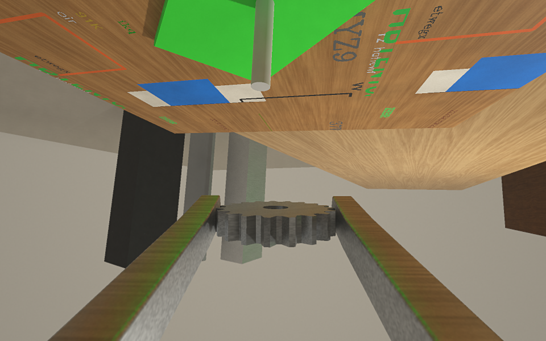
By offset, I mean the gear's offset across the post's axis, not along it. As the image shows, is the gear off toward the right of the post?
Yes
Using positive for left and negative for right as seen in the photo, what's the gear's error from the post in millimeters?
-10.7 mm
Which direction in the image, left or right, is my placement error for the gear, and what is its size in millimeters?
Right, 10.7 mm
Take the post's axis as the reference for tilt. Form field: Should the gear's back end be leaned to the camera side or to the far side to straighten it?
The back end should be leaned 6° to the camera side.
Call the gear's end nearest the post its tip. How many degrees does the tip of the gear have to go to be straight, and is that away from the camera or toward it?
6°, away from the camera
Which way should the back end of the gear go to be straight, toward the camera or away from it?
Toward the camera, by 6°.
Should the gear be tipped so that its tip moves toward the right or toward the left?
Its tip should move toward the right.
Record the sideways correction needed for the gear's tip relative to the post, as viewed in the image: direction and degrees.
Right, 3°
